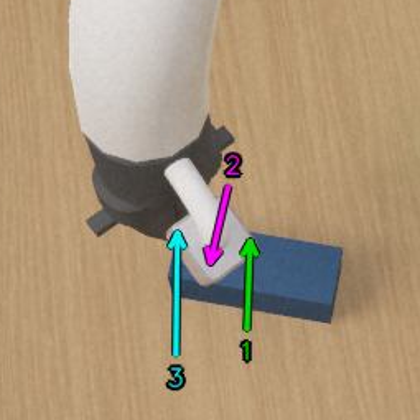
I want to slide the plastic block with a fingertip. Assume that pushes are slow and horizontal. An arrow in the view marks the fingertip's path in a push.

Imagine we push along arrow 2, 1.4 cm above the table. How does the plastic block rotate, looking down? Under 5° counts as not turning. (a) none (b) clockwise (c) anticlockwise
c
